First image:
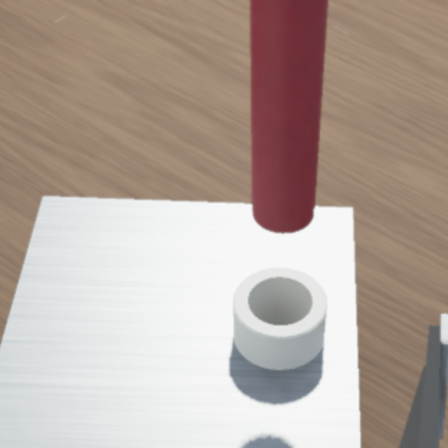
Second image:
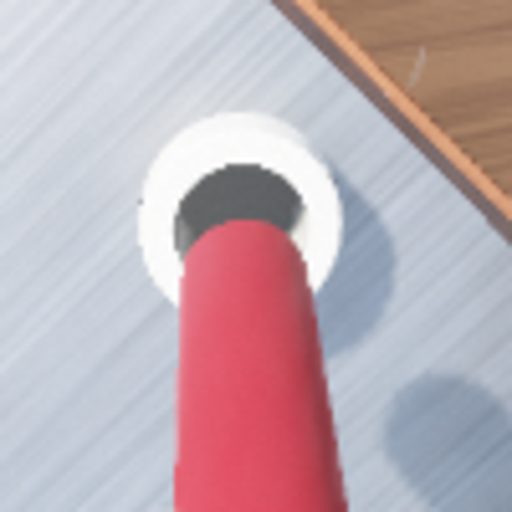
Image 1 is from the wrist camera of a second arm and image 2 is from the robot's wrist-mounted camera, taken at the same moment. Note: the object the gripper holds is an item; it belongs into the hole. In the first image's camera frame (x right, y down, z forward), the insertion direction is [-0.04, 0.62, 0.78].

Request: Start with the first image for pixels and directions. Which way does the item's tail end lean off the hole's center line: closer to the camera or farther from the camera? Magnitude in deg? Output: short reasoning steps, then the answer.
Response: If it were straight, the item would be seen about 47° from end-on
It's seen about 47° from end-on
Its tail end leans 47 - 47 = 0°
So: 0°

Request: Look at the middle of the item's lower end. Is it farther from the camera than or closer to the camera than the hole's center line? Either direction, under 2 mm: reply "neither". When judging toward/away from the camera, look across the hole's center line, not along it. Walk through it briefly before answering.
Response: Leading end at (283, 212), hole at (280, 300)
Gap along the axis ≈ 24.8 mm
Pushed straight in, it lands at (280, 299)
Its miss has a component of 0.9 px farther from the camera
Scale that way ≈ 3.57 px/mm
Offset = 0.9 / 3.57 = 0.3 mm
So: neither
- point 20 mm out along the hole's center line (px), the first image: (282, 231)
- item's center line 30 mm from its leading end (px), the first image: (287, 74)
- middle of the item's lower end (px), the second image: (244, 283)
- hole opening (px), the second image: (240, 230)
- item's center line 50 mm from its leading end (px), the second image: (254, 427)
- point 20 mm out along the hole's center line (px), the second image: (245, 273)
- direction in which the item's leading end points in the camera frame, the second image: [0.15, -0.33, 0.93]
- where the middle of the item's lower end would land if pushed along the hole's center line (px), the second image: (239, 228)

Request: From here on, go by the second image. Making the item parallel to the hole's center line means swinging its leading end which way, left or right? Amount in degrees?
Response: 0°
